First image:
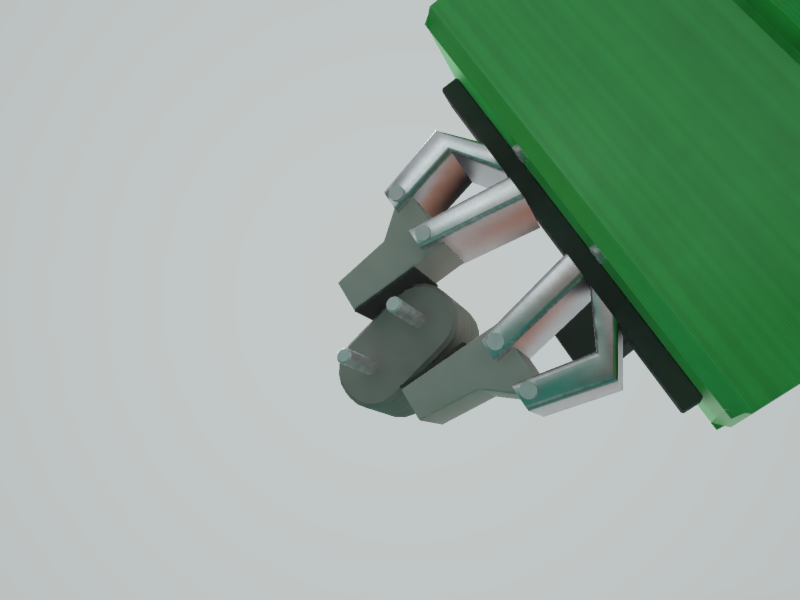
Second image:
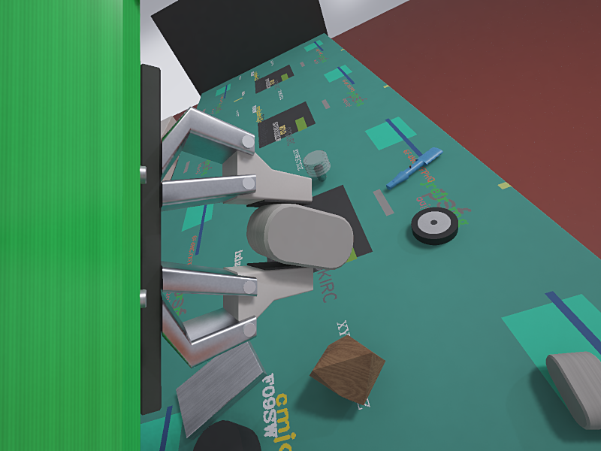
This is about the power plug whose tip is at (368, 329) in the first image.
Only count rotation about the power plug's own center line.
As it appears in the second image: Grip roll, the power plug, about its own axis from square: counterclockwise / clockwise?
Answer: clockwise

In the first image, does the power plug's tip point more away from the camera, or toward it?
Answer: toward

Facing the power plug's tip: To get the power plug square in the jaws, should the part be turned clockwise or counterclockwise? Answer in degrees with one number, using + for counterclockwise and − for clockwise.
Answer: -11
